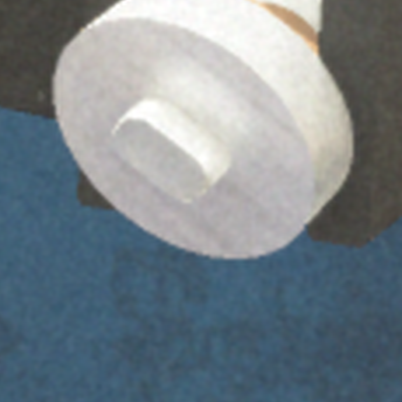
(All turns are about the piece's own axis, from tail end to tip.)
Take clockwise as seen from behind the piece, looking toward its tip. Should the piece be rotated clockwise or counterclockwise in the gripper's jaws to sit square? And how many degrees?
Clockwise, 32°
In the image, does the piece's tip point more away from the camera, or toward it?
Toward
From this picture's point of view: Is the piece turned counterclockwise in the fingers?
No
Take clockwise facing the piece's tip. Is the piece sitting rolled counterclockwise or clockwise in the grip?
Clockwise
